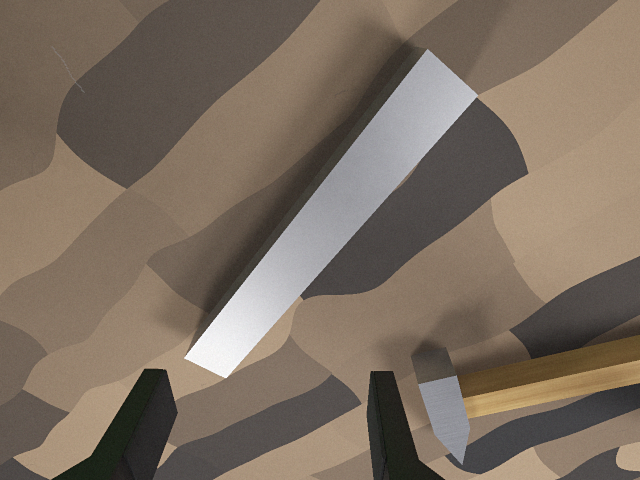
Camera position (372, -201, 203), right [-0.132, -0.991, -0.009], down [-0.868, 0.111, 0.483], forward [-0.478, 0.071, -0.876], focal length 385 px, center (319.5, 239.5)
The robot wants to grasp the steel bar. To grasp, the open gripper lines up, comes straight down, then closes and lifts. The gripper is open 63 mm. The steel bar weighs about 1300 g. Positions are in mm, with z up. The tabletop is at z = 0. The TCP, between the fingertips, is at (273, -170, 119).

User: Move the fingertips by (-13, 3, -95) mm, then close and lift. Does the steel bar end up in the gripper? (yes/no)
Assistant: no

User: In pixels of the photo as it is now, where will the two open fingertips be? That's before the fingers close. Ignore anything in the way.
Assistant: (232, 265) and (346, 266)

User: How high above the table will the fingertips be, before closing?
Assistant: 23 mm
